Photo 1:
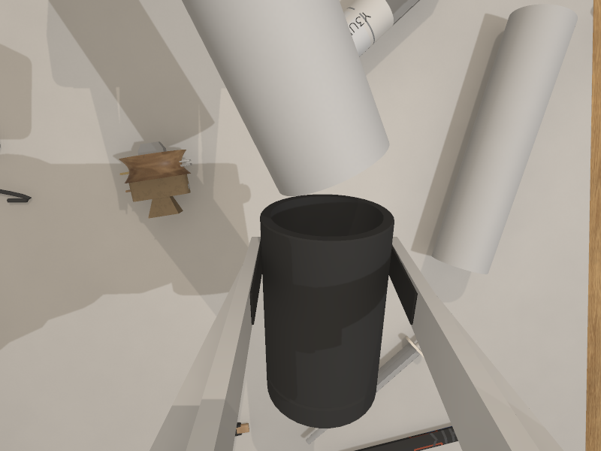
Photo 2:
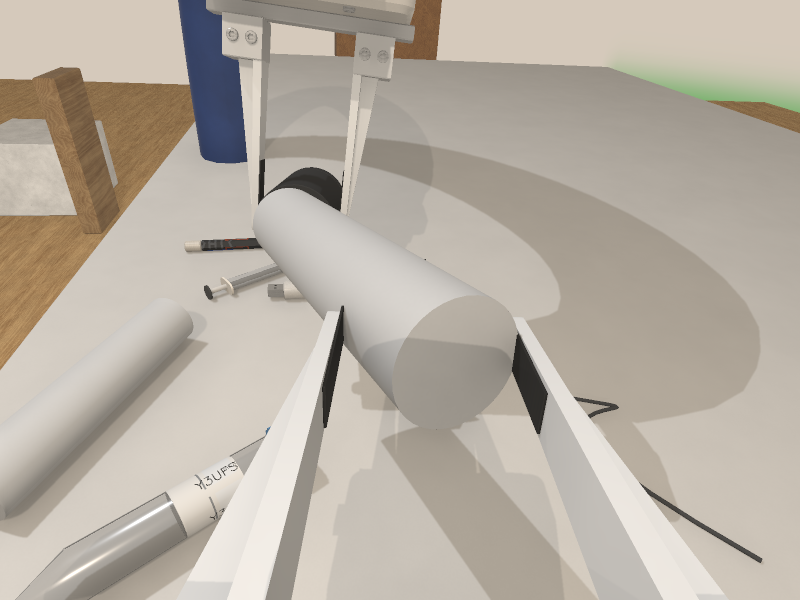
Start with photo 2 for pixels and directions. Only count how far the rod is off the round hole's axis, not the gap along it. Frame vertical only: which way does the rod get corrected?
Toward the bottom
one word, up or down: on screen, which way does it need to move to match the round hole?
down
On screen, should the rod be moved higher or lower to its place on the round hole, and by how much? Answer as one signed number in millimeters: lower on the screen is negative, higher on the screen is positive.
-4.6 mm
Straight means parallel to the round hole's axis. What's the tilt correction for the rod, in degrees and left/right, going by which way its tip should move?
24.7° right
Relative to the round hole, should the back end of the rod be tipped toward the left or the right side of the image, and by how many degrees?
Toward the left side, 24.7 degrees
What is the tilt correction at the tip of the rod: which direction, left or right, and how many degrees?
Right, 24.7°
